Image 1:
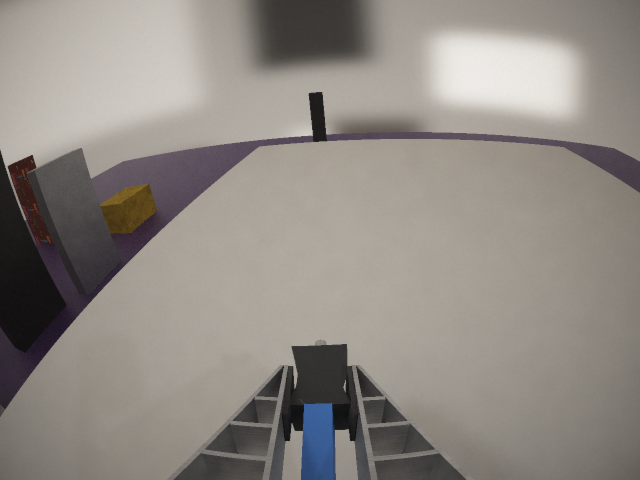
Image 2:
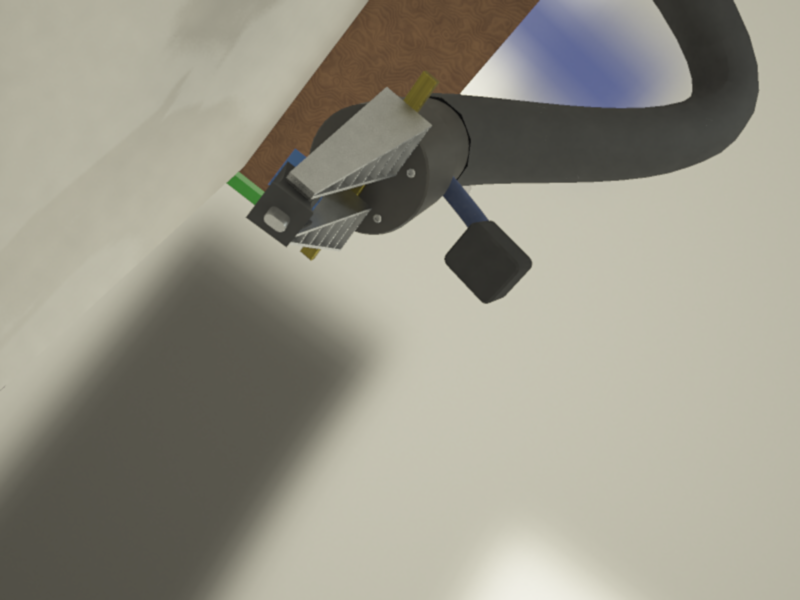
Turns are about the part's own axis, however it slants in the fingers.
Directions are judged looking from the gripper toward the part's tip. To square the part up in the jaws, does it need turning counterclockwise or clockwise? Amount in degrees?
clockwise, 4°
